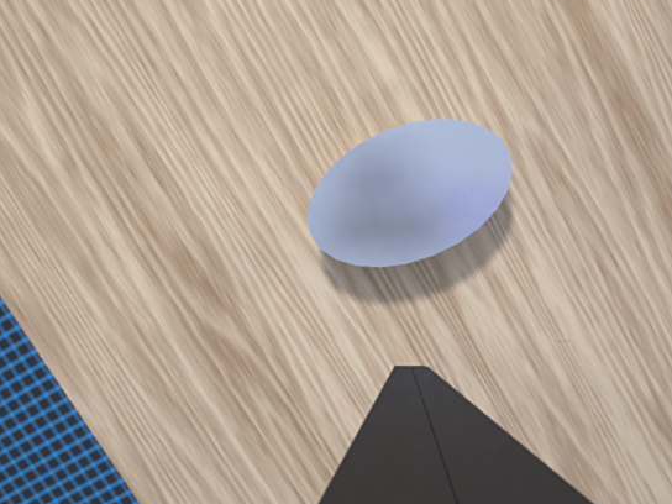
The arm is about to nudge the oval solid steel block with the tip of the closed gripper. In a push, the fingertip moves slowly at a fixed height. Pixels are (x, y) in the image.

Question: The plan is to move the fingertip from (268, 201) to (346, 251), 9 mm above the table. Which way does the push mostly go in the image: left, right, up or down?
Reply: right

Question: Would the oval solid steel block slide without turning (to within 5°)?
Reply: No
